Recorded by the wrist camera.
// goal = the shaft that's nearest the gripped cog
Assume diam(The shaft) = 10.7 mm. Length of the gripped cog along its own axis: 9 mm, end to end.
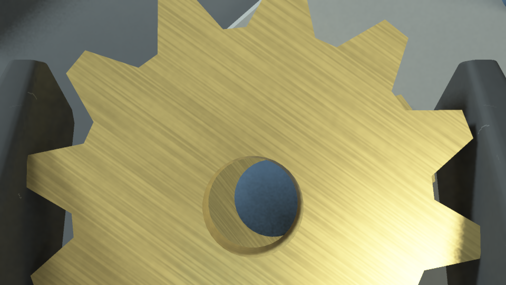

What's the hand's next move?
Tilt the gripped cog's rear end 9° to the left and 3° toward the bottom of the picture, pivoting on its leading end. Move the gripped cog 1.3 mm to the right. Then guide it straight on.
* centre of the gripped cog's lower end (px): (253, 202)
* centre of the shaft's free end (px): (272, 198)
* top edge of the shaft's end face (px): (272, 159)
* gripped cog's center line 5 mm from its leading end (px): (253, 204)
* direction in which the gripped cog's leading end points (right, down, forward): [0.00, 0.05, 1.00]
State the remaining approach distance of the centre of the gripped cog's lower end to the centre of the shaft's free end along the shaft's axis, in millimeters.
Can't tell exactly when looking along the axis: about 2 to 13 mm. A side view would settle it.
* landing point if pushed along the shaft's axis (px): (262, 196)
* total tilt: 9°
